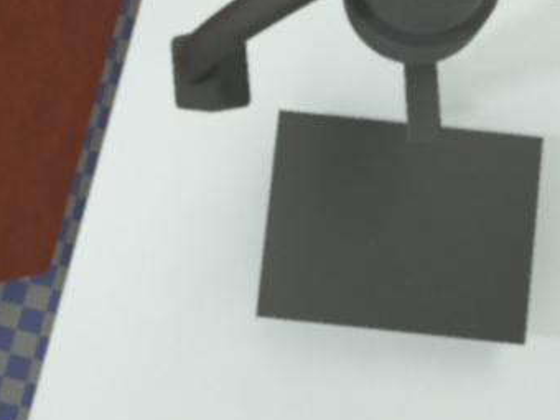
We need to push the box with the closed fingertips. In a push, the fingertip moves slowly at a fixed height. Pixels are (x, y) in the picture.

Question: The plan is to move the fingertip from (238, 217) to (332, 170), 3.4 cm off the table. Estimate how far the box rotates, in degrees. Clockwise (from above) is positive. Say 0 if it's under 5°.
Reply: 17
